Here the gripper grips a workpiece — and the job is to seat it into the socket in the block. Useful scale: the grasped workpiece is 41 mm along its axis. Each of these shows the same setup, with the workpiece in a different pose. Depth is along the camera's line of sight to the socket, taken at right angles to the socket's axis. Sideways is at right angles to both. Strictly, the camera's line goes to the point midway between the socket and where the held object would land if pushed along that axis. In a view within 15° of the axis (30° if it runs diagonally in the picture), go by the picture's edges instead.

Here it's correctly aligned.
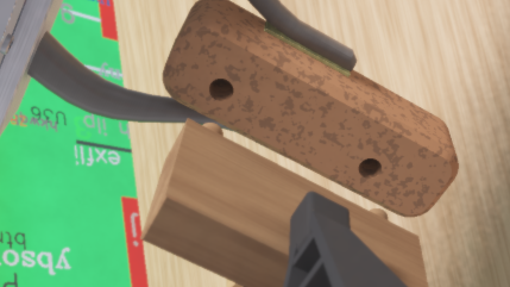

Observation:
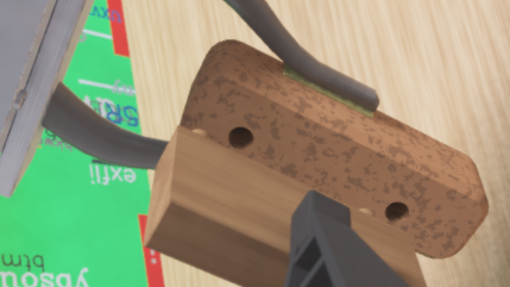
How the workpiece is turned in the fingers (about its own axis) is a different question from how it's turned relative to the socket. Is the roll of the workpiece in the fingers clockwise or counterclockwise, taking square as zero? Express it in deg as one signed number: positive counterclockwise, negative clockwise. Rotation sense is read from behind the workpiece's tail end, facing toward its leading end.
0

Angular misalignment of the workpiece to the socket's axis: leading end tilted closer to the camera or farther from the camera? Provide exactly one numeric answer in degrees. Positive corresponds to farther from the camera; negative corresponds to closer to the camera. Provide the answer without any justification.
1

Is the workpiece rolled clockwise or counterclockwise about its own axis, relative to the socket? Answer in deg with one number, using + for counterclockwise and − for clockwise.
-2

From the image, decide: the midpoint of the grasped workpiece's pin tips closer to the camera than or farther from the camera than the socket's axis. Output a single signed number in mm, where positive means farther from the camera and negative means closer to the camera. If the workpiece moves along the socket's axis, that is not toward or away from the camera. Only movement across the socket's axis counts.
-5.2
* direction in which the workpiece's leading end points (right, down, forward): [-0.07, -0.54, 0.84]

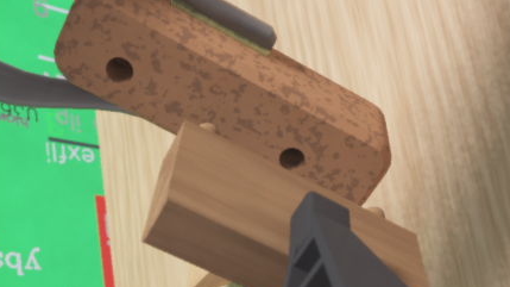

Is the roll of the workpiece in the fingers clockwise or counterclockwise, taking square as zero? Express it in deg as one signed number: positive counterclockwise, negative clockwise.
0

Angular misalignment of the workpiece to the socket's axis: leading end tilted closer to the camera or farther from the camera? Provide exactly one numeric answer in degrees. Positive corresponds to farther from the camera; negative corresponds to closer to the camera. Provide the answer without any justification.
0

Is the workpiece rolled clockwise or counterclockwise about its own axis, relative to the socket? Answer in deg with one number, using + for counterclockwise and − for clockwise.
0

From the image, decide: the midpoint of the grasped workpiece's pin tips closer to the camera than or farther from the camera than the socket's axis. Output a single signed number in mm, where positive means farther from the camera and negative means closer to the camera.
9.4
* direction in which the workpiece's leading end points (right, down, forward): [0.00, -0.56, 0.83]

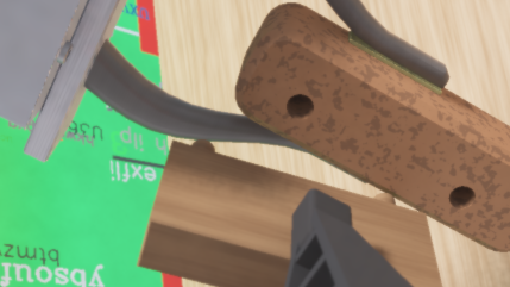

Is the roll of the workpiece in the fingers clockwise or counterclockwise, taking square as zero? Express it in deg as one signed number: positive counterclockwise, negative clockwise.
12

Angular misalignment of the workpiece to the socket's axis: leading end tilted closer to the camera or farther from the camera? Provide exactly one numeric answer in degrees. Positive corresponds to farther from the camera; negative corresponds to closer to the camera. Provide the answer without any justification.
-1

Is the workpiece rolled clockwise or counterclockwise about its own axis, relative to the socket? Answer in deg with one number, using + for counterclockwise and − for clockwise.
12

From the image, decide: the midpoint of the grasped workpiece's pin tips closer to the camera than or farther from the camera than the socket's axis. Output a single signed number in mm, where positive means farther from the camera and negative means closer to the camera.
5.3
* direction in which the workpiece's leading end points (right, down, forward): [0.01, -0.56, 0.83]

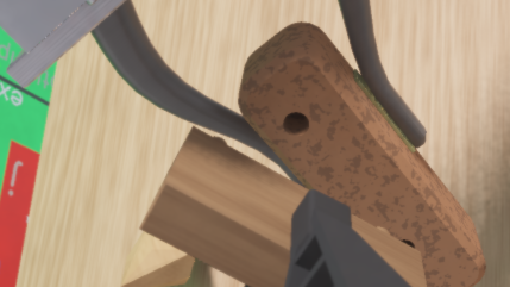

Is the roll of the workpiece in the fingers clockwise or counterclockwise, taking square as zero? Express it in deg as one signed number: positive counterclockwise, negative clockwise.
0

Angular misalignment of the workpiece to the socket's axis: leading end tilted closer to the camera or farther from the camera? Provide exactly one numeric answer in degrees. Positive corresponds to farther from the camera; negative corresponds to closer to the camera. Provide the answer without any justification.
6

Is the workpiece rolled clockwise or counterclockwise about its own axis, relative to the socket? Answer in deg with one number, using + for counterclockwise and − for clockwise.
22

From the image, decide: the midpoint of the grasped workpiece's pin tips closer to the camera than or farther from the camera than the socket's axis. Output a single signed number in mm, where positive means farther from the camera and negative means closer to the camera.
-3.6
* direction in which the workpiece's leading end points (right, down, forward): [0.05, -0.45, 0.89]

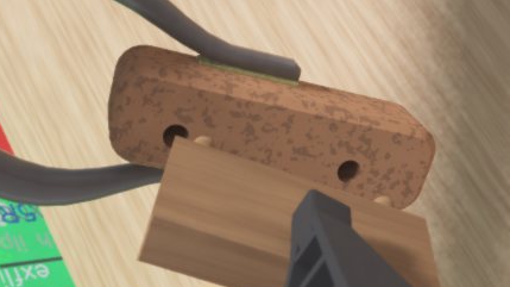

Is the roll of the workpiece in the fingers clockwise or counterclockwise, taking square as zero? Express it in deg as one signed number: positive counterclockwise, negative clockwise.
10

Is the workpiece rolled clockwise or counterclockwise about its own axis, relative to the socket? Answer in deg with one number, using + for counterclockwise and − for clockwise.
-3

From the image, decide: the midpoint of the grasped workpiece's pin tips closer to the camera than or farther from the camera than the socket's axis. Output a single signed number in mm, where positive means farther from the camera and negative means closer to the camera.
3.7
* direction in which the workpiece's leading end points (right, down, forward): [0.02, -0.56, 0.83]

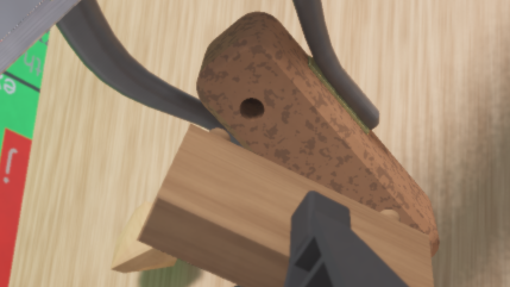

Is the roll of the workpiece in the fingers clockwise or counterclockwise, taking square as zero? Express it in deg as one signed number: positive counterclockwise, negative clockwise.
4

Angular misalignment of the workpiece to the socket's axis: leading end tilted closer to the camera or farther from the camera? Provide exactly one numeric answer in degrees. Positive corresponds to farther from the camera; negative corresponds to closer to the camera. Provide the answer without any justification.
1

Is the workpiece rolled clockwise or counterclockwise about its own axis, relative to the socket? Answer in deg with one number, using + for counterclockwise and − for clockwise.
25

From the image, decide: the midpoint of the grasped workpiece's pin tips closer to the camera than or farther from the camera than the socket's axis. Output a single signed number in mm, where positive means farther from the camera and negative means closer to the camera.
-8.1
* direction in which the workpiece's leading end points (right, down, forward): [0.09, -0.53, 0.84]

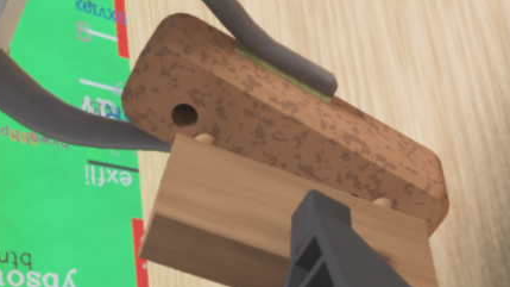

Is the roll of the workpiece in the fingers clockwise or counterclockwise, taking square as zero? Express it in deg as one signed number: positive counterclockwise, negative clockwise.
8

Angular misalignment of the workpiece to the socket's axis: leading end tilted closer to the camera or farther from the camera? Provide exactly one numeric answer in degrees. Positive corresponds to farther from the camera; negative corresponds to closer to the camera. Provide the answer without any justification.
-1

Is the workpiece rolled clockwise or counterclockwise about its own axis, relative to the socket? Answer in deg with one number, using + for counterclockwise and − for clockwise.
8

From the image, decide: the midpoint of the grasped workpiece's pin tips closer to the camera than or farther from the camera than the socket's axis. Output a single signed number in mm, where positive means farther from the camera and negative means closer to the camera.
2.0
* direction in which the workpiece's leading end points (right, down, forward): [0.02, -0.56, 0.83]
